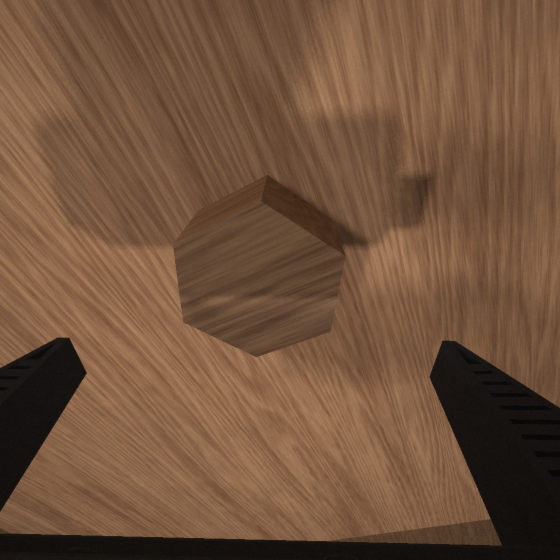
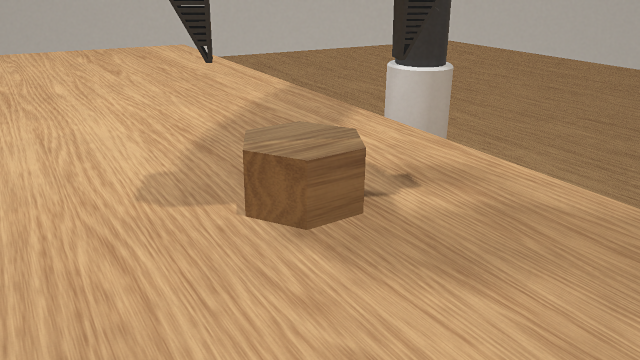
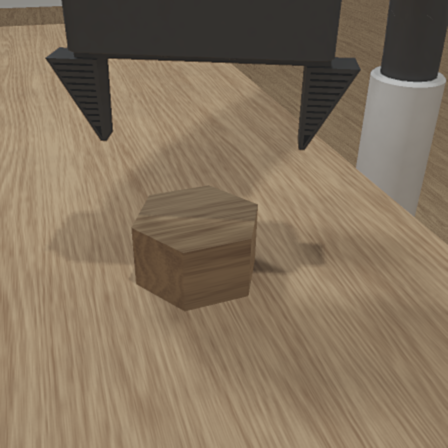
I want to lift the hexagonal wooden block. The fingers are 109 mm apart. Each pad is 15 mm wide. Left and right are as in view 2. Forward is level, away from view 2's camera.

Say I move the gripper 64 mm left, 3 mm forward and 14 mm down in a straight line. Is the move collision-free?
Yes
